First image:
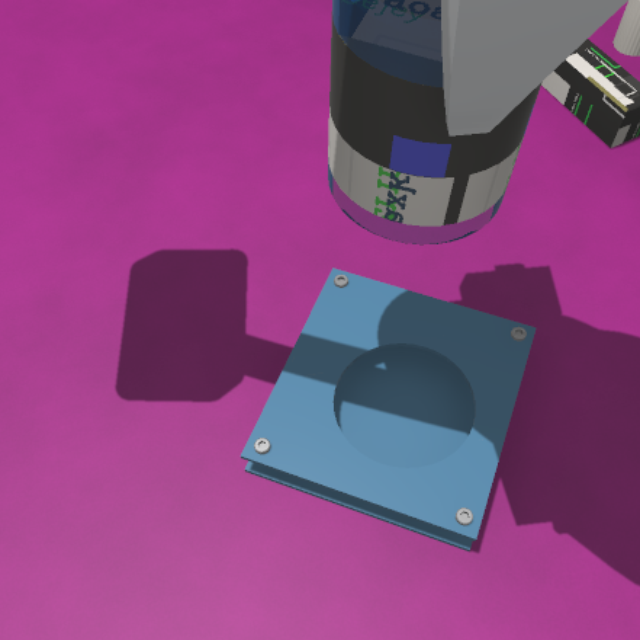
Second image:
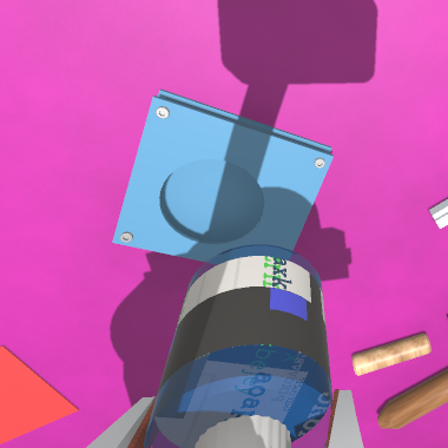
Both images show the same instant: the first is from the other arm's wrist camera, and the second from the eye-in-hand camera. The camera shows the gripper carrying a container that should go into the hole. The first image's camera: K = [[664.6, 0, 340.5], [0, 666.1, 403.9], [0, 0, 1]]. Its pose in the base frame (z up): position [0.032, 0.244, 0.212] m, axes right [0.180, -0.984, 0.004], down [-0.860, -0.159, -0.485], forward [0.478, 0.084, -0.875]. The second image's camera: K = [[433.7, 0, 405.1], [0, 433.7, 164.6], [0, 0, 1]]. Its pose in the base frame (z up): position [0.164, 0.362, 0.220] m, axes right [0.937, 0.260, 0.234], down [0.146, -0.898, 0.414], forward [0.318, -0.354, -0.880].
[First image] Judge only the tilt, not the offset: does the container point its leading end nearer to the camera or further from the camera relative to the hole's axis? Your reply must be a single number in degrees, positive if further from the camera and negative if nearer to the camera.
0

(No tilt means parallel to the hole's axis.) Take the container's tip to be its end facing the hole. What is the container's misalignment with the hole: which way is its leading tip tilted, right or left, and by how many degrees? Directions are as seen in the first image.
Left, 2 degrees

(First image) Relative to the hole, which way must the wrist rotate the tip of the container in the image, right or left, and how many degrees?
Right, 2 degrees

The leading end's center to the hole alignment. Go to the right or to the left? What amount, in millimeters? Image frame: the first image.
Right, 6.7 mm

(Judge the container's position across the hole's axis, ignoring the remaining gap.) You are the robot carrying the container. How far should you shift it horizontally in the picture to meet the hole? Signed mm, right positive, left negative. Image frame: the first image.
+6.7 mm

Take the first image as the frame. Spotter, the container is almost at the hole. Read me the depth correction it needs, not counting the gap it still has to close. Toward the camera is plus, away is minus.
+25.0 mm

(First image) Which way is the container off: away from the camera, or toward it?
away
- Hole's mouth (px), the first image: [404, 402]
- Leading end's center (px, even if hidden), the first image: [415, 183]
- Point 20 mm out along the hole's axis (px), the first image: [409, 371]
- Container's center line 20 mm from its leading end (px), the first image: [426, 118]
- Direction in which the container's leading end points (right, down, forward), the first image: [-0.04, 0.49, 0.87]
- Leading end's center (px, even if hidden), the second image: [257, 292]
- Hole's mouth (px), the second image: [213, 203]
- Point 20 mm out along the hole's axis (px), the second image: [206, 224]
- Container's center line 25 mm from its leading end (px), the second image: [252, 347]
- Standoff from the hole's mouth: 73.0 mm
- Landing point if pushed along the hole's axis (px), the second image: [266, 197]
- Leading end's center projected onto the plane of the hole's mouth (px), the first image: [394, 340]
